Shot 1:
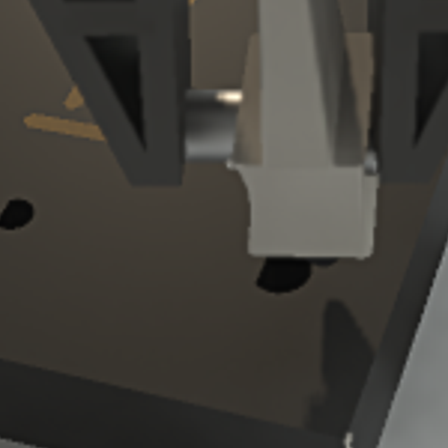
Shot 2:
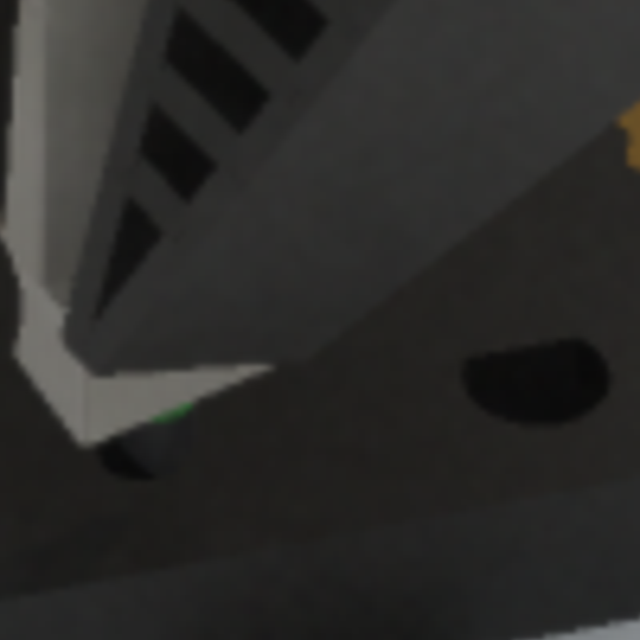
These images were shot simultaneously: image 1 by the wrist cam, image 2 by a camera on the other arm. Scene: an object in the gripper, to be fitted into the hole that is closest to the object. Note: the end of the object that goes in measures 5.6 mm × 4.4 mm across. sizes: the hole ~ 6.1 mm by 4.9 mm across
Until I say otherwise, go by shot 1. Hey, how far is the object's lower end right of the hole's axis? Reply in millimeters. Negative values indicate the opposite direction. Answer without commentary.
4.2

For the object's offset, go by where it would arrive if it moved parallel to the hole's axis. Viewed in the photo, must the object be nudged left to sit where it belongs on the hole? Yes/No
Yes

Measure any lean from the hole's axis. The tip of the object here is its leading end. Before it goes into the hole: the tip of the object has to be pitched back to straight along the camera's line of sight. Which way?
Toward the lens

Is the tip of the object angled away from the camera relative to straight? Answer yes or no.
yes

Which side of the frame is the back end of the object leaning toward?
Left

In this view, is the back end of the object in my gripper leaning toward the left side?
Yes

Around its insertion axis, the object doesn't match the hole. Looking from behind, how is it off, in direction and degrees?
Counter-clockwise by 12.3°

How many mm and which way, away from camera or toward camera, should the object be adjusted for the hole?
1.1 mm away from the camera.
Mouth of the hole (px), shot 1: (280,269)
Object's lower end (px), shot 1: (323,256)
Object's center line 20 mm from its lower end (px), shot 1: (307,113)
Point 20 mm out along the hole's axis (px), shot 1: (265,116)
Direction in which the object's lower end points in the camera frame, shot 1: [0.09, 0.62, 0.78]
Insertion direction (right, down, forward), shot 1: [0.07, 0.69, 0.72]
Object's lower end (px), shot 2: (163,463)
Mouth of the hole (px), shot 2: (141,450)
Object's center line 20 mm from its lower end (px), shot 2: (131,242)
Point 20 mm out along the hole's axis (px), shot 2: (135,227)
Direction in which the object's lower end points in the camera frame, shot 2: [0.13, 0.72, 0.69]
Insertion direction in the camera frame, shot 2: [0.04, 0.74, 0.67]
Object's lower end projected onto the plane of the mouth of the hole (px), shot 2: (163,490)
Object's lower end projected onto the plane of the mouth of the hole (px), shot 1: (325,274)
